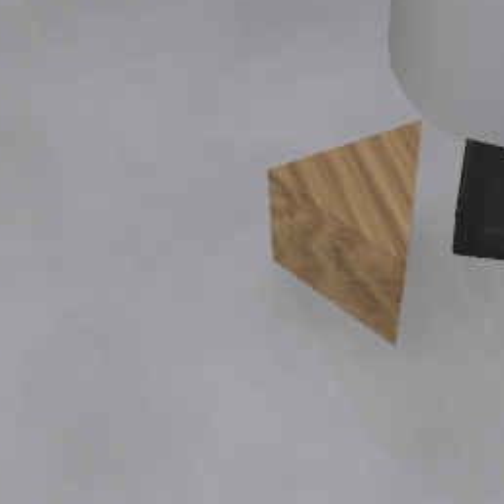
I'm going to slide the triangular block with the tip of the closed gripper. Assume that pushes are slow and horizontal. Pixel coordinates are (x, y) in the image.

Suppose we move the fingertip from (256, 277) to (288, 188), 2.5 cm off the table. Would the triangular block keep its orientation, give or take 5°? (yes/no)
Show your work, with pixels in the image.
In the image, it goes mostly up.
The center of mass is at (361, 230). Projected to the push's height, it's at (362, 219).
The push's line passes left of the center of mass.
Pushing up, left of the center of mass, turns it clockwise.
Answer: no
